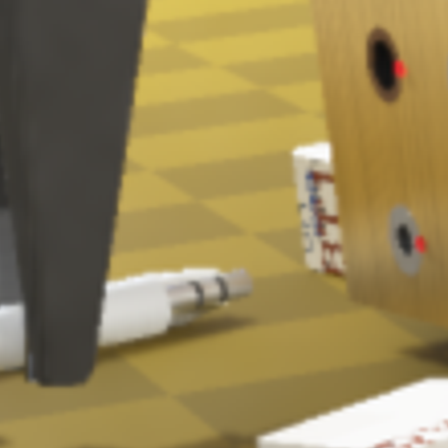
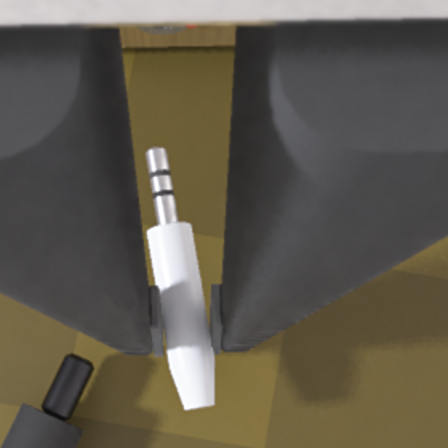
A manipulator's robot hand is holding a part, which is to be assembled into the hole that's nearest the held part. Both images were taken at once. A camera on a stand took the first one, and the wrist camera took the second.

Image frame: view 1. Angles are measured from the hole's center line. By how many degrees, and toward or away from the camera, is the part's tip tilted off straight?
8 degrees, away from the camera.

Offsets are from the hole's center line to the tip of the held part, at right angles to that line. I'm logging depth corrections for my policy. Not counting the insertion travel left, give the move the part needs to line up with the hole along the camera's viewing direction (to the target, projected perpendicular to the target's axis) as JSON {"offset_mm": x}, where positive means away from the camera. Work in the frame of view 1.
{"offset_mm": -2}

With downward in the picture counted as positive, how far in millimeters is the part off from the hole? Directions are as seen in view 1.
+1 mm

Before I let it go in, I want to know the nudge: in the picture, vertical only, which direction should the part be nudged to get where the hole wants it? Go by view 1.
Up

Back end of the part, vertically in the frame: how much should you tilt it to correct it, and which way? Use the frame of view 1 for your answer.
2°, up
